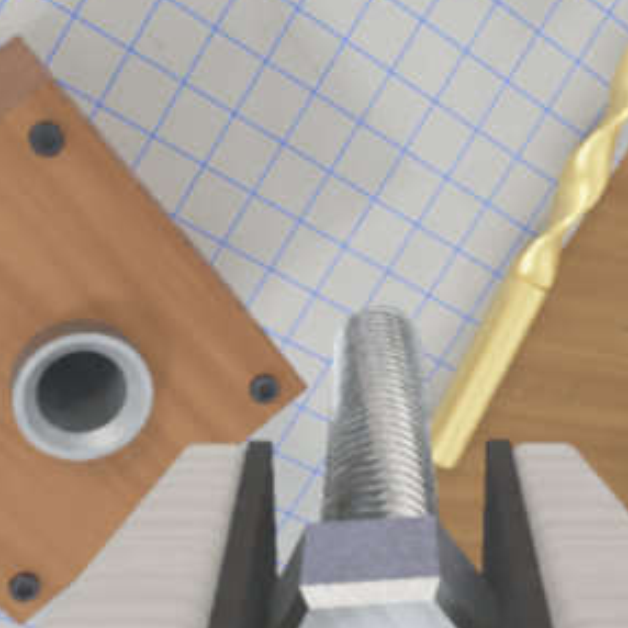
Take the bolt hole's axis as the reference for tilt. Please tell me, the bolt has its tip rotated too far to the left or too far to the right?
Too far to the right.
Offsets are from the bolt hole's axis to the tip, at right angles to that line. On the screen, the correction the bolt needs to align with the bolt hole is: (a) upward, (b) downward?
(b) downward
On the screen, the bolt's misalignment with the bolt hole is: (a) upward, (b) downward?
(a) upward
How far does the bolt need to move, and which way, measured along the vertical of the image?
11.3 mm toward the bottom
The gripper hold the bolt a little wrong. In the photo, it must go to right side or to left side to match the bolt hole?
Left side
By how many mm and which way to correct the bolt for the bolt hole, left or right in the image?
37.3 mm left
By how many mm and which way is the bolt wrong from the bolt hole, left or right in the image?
37.3 mm right
